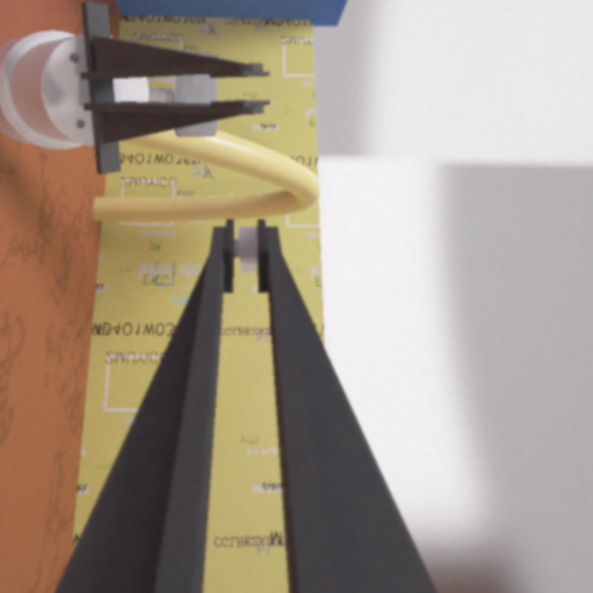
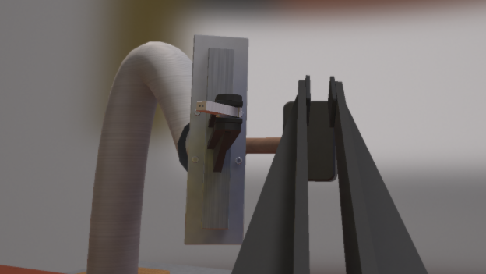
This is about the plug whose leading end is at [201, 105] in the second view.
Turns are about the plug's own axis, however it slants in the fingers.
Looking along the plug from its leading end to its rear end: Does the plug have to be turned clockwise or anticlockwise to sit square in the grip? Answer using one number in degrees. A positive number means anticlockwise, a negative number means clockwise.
2
